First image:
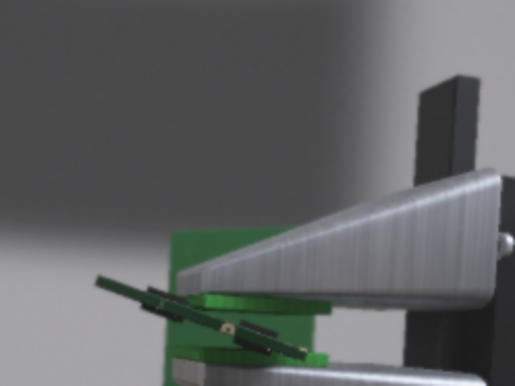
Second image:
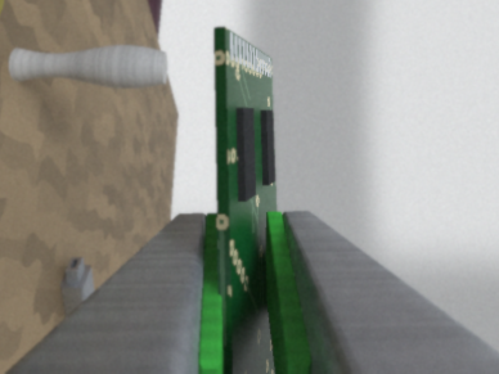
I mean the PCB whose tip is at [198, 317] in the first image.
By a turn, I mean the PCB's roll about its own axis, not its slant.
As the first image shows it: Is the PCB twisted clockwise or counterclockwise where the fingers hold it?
clockwise
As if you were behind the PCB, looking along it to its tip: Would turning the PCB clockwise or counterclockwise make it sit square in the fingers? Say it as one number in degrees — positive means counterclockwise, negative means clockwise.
-17
